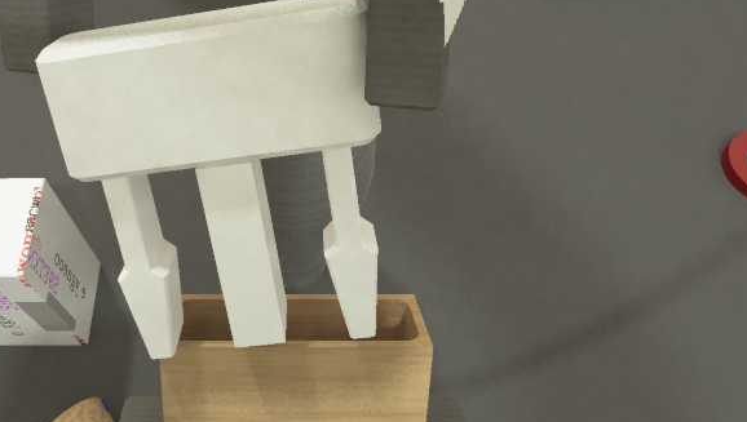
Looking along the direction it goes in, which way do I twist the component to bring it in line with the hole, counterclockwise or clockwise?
Twist it 3° counterclockwise.

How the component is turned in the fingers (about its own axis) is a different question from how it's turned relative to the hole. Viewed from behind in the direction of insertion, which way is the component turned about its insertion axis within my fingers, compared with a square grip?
Anticlockwise

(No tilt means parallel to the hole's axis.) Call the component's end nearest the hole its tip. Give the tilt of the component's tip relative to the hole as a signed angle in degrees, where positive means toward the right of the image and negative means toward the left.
+9°

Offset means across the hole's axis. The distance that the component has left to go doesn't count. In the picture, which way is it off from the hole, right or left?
left

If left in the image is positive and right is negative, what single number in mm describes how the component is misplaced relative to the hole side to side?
+4 mm

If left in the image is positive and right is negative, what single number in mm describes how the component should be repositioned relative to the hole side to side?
-4 mm

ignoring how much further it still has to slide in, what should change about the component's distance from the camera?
make it farther
